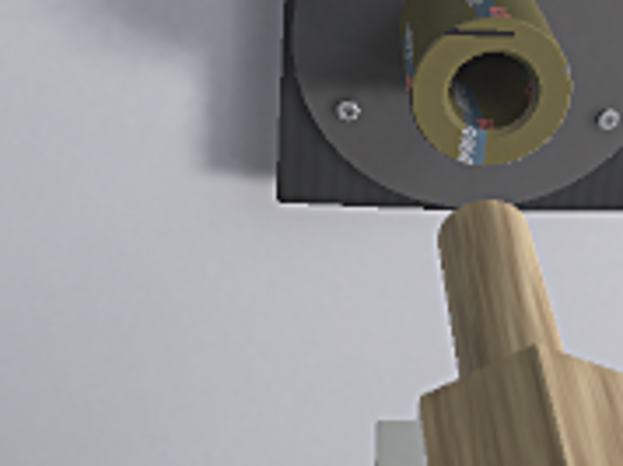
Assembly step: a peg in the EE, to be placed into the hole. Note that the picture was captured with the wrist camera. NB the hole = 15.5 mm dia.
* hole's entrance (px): (491, 94)
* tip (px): (483, 237)
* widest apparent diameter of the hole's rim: 86 px
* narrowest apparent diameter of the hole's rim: 77 px
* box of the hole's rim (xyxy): [449, 54, 534, 132]
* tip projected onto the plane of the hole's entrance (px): (458, 132)
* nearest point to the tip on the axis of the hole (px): (524, 192)
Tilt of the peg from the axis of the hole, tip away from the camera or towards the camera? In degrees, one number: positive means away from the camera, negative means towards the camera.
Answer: -5
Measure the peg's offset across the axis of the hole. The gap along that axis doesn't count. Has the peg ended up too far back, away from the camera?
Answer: Yes
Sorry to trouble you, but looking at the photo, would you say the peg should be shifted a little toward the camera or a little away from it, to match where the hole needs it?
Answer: toward
